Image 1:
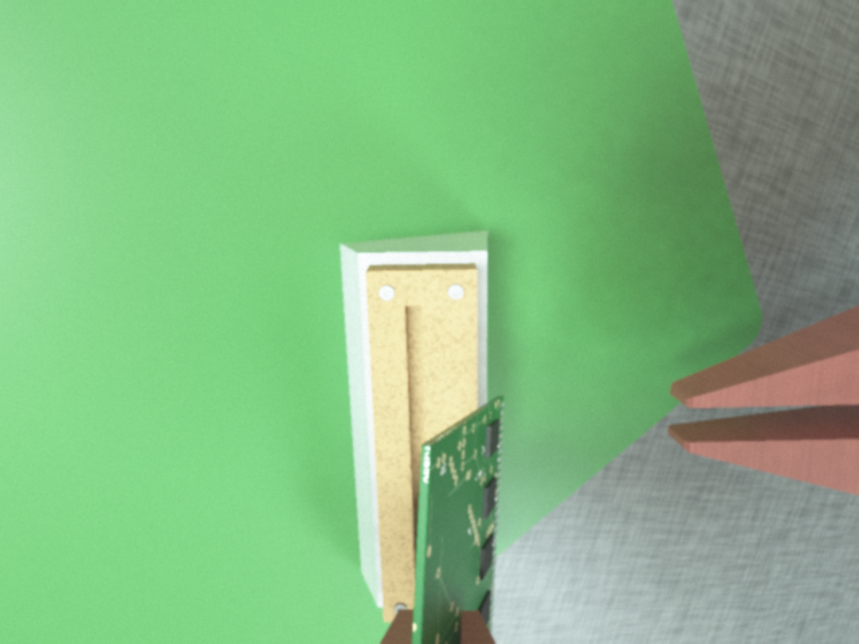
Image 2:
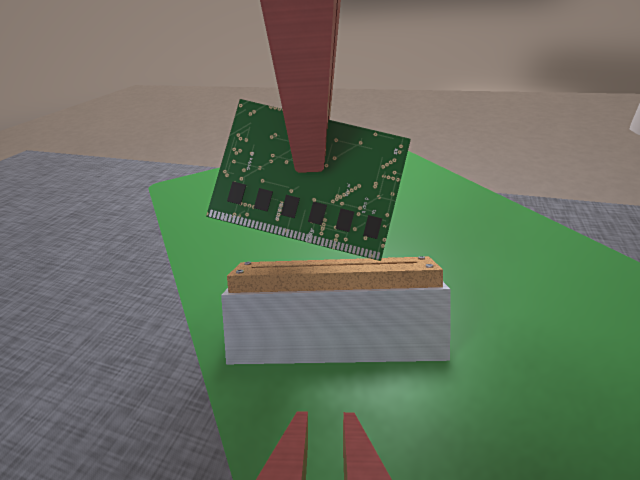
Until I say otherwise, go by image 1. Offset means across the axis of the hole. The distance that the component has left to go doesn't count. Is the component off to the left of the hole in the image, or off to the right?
It's off to the right.
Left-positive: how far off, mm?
-20 mm
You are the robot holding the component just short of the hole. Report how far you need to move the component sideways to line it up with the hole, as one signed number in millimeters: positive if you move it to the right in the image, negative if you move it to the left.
-20 mm
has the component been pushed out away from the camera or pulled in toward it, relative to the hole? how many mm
pushed out away from the camera, 20 mm
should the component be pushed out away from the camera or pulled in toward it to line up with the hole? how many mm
pulled in toward the camera, 20 mm
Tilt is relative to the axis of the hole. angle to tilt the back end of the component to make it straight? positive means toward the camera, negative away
-16.9°
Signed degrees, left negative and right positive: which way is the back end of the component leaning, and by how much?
-15.6°
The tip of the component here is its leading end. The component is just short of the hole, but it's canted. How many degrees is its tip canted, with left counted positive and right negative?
-15.6°
